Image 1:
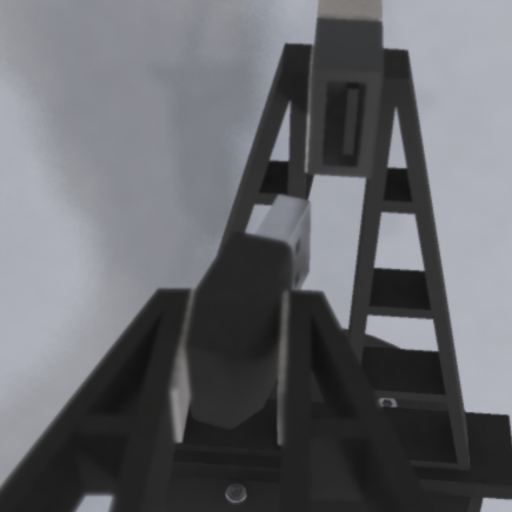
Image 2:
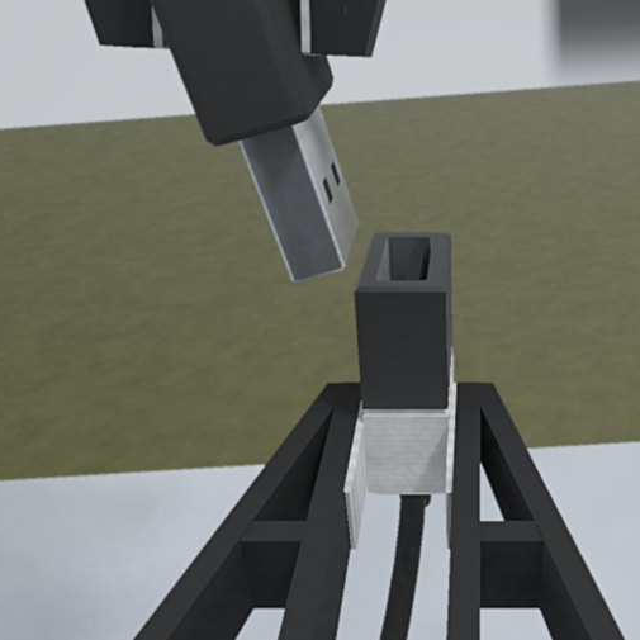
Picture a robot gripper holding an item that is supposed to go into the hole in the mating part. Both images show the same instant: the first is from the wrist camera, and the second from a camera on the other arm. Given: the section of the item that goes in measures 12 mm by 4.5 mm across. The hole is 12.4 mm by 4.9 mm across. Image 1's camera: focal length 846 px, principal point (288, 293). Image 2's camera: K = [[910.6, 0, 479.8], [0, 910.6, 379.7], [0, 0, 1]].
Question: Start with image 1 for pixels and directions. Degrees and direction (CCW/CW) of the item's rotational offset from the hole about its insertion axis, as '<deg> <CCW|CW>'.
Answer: 2 CCW
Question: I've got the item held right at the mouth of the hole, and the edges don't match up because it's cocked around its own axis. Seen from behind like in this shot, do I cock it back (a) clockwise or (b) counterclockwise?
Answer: a
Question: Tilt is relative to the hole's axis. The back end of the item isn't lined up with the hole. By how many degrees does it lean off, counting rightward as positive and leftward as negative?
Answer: -15°
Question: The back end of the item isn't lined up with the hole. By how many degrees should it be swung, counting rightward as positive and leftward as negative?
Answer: +15°
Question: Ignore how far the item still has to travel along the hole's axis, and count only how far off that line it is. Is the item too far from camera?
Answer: Yes
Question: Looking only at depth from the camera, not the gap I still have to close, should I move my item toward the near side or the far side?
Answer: Toward the near side.
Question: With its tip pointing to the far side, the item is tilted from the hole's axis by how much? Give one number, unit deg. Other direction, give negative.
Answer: 1
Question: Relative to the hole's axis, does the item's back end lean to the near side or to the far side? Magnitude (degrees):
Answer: near side, 1 degree
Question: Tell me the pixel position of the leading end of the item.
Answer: (294, 233)
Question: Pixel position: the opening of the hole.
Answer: (343, 125)
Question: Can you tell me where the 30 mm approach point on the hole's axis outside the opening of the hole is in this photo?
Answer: (337, 286)
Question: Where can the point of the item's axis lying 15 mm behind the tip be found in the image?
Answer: (255, 306)
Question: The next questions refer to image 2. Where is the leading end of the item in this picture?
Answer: (328, 252)
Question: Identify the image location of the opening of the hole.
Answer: (405, 257)
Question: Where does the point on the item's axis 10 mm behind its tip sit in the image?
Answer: (287, 137)
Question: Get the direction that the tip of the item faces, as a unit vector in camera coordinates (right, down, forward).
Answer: [0.26, 0.86, 0.44]
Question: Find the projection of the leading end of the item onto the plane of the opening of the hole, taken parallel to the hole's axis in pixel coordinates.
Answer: (333, 312)
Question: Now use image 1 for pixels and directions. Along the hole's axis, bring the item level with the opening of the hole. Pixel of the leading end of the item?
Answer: (297, 208)
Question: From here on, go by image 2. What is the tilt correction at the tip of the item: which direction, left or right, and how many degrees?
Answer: Left, 15°
